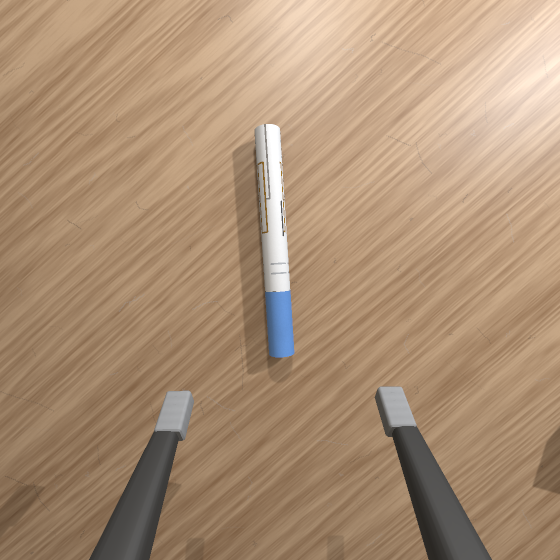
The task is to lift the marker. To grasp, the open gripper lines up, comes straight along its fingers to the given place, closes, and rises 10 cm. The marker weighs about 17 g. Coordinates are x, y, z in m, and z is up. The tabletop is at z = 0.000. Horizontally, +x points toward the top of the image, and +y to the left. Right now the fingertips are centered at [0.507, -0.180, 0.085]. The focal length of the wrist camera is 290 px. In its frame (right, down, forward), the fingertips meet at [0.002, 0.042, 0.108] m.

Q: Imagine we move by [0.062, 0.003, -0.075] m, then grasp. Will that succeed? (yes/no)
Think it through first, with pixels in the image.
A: Open fingertips: [223, 245] and [332, 242]
Their height above the table: 0.009 m
Way in: clear.
The fingers overlap it by 0.010 m from their tips.
Width at the pads: 0.015 m
Once gripped, the pads press on it about 5° from head-on.
Weight: about 17 g
Center of mass: [274, 244]
The pads can hold that.
Answer: yes
